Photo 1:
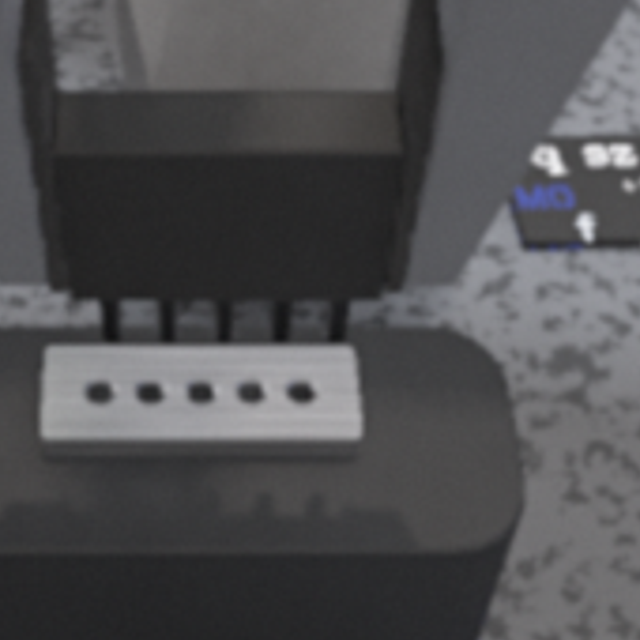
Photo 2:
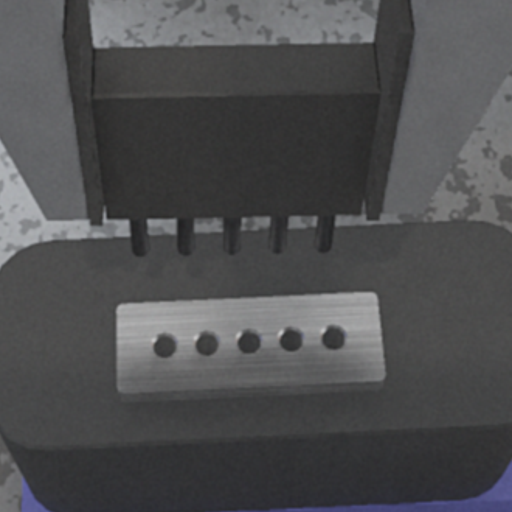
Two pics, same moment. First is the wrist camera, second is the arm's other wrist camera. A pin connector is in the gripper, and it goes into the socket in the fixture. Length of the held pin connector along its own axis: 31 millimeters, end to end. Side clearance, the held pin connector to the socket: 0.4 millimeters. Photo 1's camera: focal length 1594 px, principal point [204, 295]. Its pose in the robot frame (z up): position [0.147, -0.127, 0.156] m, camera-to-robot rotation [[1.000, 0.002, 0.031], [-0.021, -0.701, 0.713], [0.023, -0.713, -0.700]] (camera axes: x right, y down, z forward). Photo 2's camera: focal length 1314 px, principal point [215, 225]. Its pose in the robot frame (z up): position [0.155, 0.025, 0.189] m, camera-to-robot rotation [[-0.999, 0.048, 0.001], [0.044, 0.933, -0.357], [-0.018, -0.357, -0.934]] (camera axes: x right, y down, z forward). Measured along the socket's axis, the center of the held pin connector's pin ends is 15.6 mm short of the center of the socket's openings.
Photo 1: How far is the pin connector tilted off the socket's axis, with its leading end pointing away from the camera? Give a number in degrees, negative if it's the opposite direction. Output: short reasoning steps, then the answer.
If it were straight, the pin connector would be seen about 38° from end-on
It's seen about 32° from end-on
Its tail end leans 38 - 32 = 6° toward the camera, so its leading end points away from the camera
Final answer: 6
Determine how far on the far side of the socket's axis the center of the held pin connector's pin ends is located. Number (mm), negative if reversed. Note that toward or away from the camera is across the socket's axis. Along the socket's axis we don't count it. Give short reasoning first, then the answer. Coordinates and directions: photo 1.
Photo 1: leading end at [224, 335], socket at [201, 390]
Photo 2: leading end at [231, 247], socket at [249, 341]
Let g be the gap along the axis, d the offset away from photo 1's camera, and s the offset to the right in photo 1
s ≈ 1.9 mm
In photo 1 it looks 5.1 mm out along the axis: 0.59 g + 0.81 d - 0.01 s = 5.1
In photo 2 it looks 10.4 mm out along the axis: 0.37 g - 0.93 d + 0.01 s = 10.4
Solving: g = 15.5 mm, d = -5.0 mm
Final answer: -5.0
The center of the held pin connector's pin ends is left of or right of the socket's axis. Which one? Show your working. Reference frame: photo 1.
Leading end at [224, 335], socket at [201, 390]
Gap along the axis ≈ 15.6 mm
Pushed straight in, it lands at [218, 432]
Its miss has a component of 19.4 px right
Scale that way ≈ 10.01 px/mm
Offset = 19.4 / 10.01 = 1.9 mm
Final answer: Right
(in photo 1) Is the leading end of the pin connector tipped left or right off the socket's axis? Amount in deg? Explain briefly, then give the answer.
Leading end at [224, 335]
30 mm back along its center line: [228, 126]
If it were straight, that would be at [237, 95]
The difference has a component of 8.2 px left
At about 13.12 px/mm, that's 8.2 / 13.12 = 0.6 mm
Its tail end leans asin(0.6 / 30) = 1° that way, so its leading end points right
Final answer: Right, 1°
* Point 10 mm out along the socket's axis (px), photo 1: [203, 329]
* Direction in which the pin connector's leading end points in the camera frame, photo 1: [0.00, 0.55, 0.84]
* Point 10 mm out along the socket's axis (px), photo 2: [249, 308]
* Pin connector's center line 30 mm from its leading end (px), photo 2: [235, 73]
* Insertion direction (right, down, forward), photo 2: [0.02, 0.45, 0.89]
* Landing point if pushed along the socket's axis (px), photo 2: [233, 303]
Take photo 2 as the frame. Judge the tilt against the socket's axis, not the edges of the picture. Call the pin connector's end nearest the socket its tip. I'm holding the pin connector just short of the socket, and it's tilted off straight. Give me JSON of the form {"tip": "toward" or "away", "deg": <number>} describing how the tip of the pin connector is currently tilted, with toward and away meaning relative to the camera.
{"tip": "toward", "deg": 6}
